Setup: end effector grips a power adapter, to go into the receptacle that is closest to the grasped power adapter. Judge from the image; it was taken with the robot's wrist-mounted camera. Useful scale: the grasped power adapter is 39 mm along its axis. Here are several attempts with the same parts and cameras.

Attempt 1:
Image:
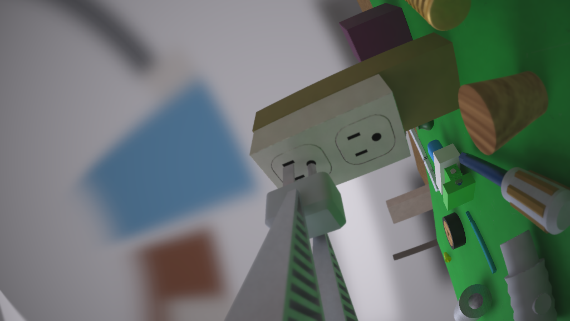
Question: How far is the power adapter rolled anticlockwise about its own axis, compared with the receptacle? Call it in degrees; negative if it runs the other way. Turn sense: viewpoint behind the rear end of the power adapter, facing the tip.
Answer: 0
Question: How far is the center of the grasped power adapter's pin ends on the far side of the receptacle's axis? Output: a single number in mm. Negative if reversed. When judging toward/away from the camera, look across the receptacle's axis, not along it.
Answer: 0.0
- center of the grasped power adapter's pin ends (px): (302, 170)

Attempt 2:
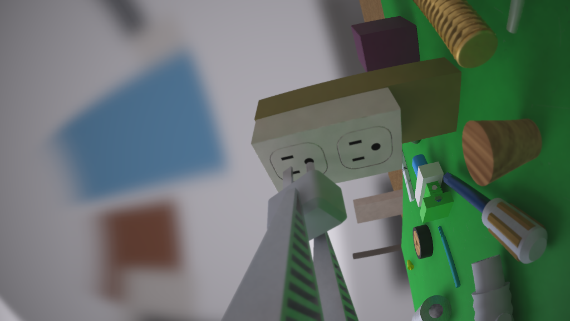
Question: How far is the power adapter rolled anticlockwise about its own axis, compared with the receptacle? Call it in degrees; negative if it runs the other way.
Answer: 27
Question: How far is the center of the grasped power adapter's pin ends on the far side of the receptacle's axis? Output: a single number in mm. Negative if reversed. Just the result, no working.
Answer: -0.4
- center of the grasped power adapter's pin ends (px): (302, 170)
